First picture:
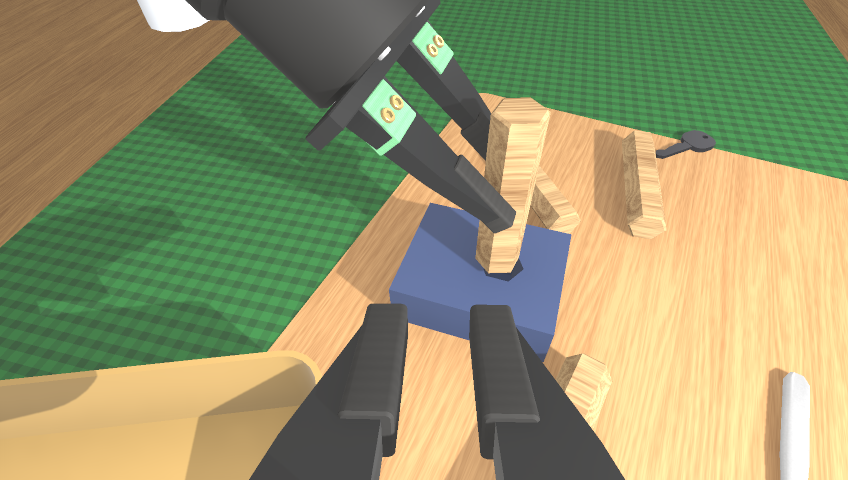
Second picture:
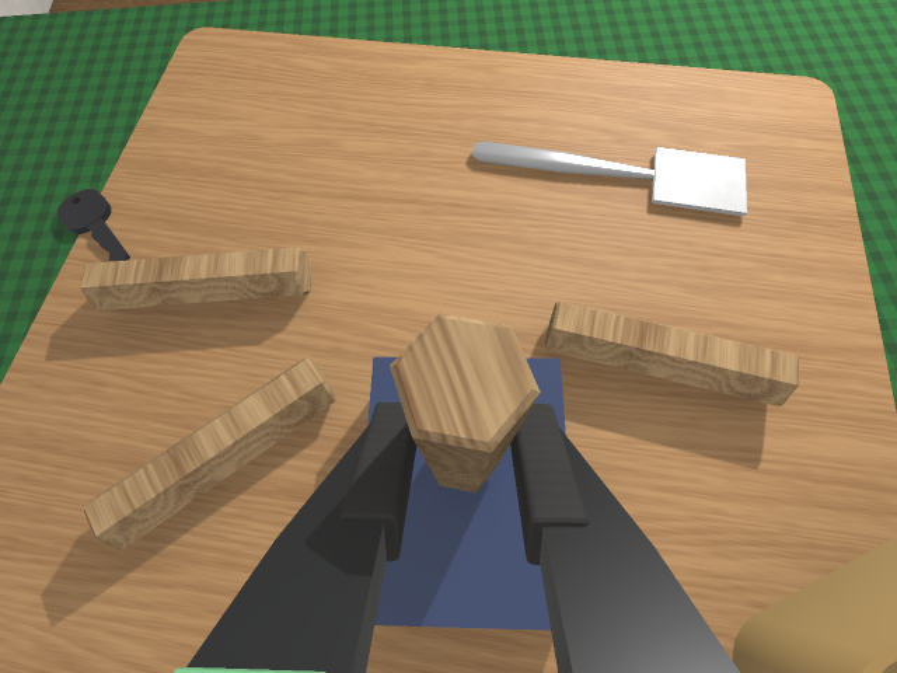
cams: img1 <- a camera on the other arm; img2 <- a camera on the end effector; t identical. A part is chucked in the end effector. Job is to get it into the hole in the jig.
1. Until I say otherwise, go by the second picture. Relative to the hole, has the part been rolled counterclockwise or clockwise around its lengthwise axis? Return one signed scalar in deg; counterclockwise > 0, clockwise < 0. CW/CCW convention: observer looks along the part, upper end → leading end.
20

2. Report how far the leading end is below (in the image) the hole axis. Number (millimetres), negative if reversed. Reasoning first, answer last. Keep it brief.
Leading end at (463, 458), hole at (463, 450)
Gap along the axis ≈ 2.6 mm
Pushed straight in, it lands at (463, 459)
Its miss has a component of 8.5 px down in the image
Scale that way ≈ 3.28 px/mm
Offset = 8.5 / 3.28 = 2.6 mm
So: 2.6
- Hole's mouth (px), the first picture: (501, 263)
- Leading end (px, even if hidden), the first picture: (496, 259)
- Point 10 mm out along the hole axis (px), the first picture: (503, 250)
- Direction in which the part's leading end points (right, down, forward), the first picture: [0.02, 0.66, 0.75]
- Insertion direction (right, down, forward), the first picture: [0.02, 0.66, 0.75]
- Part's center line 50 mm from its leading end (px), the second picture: (463, 425)
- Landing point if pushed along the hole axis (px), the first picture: (496, 262)

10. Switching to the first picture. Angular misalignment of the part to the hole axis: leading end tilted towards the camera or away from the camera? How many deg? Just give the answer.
0°

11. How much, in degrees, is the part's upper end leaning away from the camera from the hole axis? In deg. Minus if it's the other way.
0
